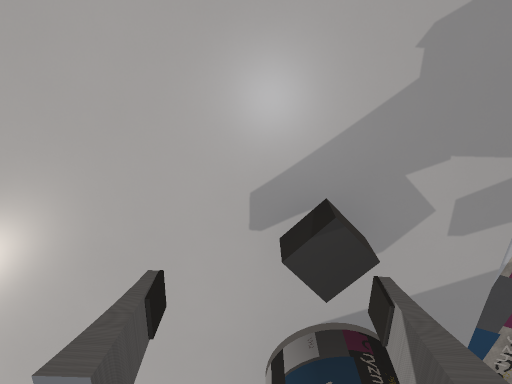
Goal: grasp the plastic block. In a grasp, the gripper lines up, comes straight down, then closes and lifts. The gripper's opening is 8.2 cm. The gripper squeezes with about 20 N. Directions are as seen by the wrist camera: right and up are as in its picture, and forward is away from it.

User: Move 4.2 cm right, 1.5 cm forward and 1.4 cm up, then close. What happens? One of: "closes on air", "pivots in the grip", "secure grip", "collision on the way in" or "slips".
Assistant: secure grip
